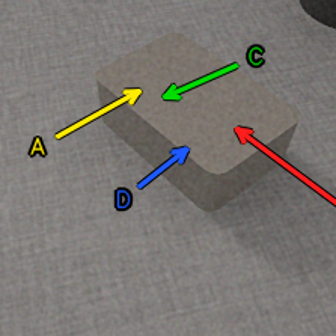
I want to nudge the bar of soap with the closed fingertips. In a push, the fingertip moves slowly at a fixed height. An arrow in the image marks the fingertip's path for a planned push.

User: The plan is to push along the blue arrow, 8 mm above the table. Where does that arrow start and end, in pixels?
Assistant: From (139, 186) to (186, 149)

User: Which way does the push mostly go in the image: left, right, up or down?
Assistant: right

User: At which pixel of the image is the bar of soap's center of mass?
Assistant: (191, 116)

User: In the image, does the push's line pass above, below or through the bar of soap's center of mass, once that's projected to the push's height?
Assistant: Below it

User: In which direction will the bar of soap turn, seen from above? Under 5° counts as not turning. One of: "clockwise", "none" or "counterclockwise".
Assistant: counterclockwise
